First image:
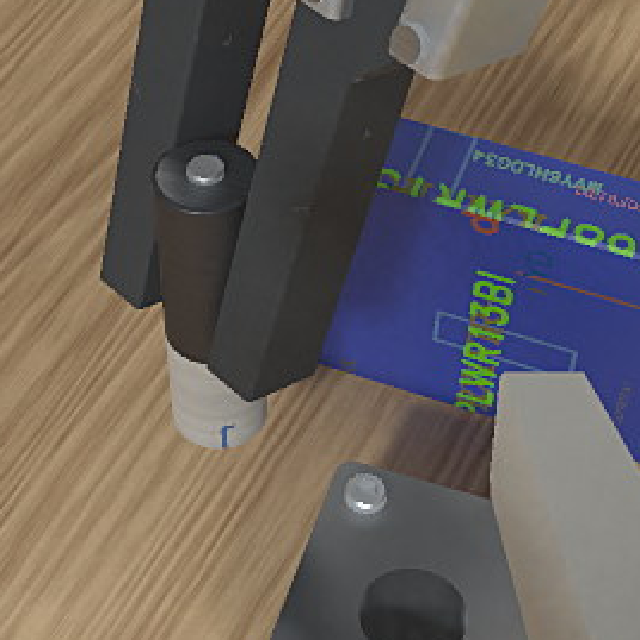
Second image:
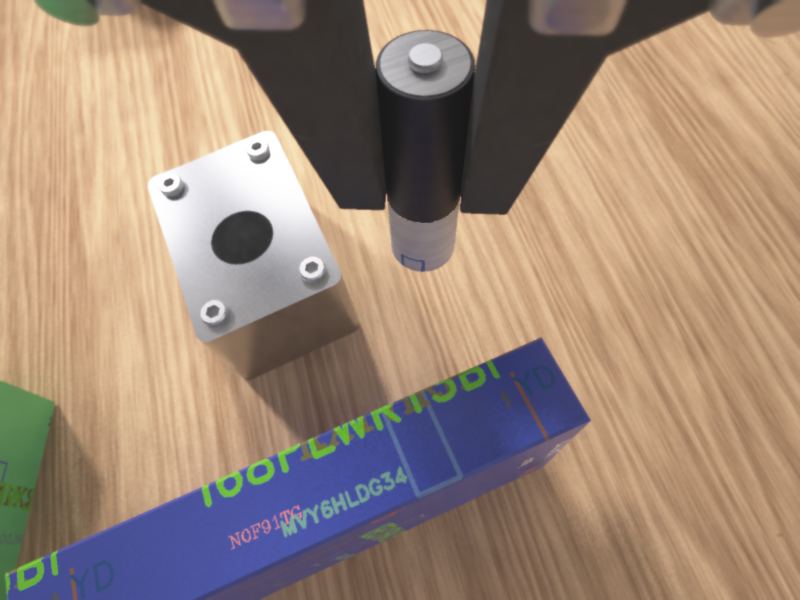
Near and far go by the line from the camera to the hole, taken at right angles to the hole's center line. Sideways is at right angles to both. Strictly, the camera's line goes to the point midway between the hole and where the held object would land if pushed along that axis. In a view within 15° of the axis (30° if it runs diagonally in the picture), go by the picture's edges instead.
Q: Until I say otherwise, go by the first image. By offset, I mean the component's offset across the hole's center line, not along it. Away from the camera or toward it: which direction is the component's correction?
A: Toward the camera.
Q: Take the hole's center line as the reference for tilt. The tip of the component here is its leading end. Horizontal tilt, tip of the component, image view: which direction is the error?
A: Right
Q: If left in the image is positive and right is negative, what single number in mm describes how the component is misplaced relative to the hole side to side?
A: +29.9 mm
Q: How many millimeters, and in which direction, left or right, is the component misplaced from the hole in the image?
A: 29.9 mm, left
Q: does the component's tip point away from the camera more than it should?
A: no
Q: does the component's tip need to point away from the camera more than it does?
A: yes
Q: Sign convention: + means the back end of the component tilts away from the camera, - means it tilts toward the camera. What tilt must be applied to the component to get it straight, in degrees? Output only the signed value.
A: -2
